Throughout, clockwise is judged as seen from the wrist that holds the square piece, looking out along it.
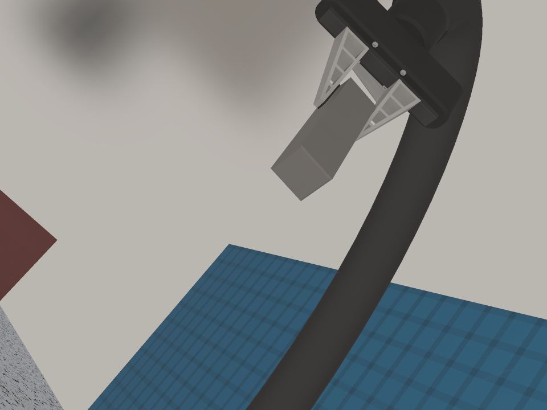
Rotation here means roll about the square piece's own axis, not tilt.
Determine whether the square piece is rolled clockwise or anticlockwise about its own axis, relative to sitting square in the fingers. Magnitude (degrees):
Anticlockwise, 4.5 degrees

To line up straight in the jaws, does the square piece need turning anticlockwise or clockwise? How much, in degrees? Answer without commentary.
Clockwise, 4.5 degrees
